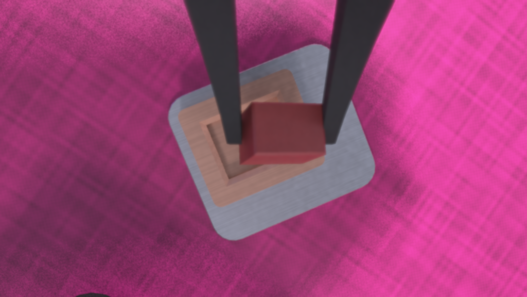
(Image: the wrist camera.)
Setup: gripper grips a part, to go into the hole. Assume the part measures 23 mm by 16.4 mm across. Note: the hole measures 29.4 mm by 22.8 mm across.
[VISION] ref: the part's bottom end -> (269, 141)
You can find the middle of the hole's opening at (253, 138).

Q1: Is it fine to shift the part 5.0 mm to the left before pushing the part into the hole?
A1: No. Swing the part's tail end 8.8 degrees to the left and 13.2 degrees toward the bottom of the picture, pivoting on its leading end. Roll it 21.7 degrees anticlockwise, as seen from its tail end. Then make that move, and slide it straight in.
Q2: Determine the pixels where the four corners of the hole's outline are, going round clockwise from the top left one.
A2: (205, 125), (277, 96), (298, 150), (228, 180)
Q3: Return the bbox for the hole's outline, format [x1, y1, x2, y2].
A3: [205, 96, 298, 180]
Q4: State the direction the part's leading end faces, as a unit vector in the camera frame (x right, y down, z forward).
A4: [-0.25, 0.16, 0.95]
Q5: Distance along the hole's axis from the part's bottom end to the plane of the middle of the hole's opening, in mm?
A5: Hard to tell from nearly end-on: about 7 to 24 mm. A look from the side would help.
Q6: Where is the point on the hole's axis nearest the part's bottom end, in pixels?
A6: (255, 139)
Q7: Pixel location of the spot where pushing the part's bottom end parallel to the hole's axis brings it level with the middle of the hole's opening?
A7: (266, 140)
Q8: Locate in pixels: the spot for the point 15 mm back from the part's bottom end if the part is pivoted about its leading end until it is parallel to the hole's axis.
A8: (275, 144)
